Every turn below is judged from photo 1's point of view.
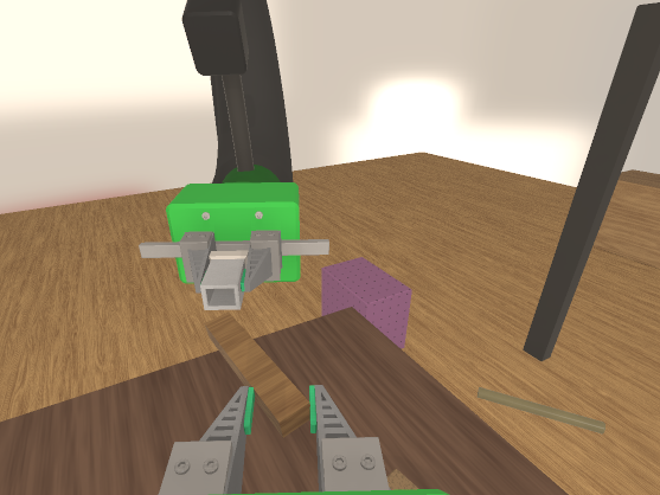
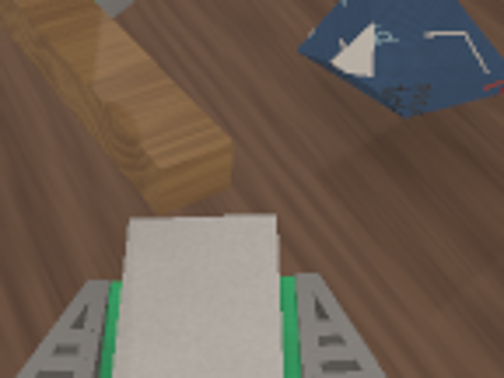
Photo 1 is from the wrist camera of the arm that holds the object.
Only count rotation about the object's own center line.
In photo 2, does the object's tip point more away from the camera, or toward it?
toward
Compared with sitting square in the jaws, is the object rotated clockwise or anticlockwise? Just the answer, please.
anticlockwise
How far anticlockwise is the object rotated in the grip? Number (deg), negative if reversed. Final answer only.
7.7
